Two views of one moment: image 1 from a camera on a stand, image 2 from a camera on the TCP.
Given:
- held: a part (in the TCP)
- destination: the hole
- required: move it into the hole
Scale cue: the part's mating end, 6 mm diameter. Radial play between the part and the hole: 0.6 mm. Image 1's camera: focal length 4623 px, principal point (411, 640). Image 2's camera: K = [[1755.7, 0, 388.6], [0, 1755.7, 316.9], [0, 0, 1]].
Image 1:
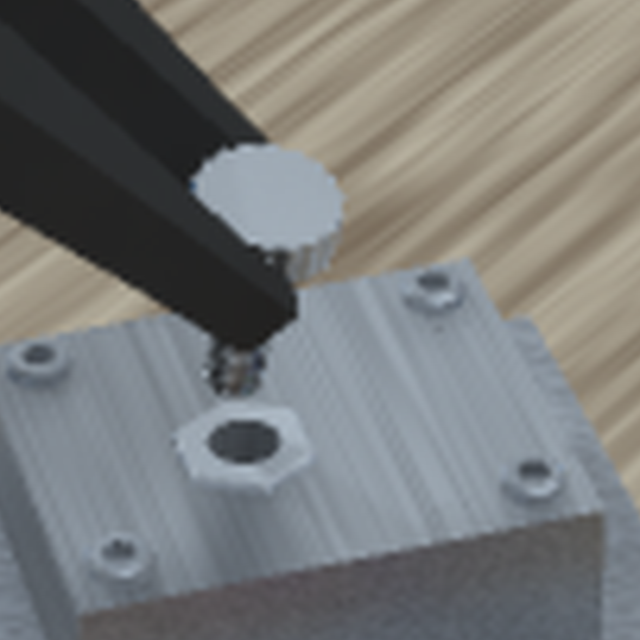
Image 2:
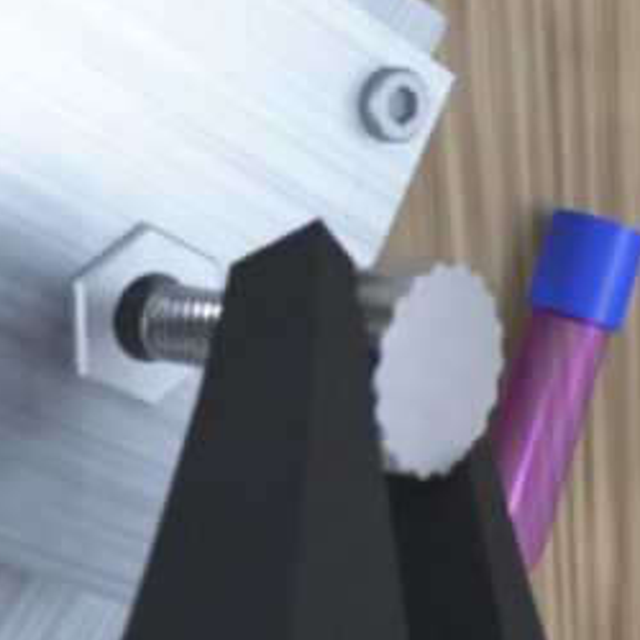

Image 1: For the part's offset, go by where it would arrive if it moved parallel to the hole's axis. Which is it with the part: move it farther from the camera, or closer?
Move it closer to the camera, 2.4 mm.
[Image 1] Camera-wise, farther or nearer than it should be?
Farther
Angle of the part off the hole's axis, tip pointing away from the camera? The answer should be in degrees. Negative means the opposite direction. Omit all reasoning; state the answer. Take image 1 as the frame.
+9
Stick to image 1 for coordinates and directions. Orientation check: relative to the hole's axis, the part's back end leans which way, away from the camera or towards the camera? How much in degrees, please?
Towards, 9°
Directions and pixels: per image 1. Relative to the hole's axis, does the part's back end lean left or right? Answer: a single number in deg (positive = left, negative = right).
-9
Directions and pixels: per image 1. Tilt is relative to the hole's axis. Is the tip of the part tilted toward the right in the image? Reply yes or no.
no
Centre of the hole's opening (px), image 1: (244, 441)
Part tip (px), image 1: (232, 379)
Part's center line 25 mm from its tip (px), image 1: (269, 197)
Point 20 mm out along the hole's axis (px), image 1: (237, 277)
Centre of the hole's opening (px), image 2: (153, 317)
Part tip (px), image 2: (167, 322)
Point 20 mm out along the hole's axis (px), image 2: (307, 366)
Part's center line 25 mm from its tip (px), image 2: (440, 369)
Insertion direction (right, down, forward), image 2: [-0.63, -0.17, 0.75]
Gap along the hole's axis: 5.9 mm
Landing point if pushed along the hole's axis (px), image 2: (126, 308)
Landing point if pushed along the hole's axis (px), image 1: (234, 426)
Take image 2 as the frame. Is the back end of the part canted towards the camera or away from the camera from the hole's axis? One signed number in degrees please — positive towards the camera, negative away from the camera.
-12
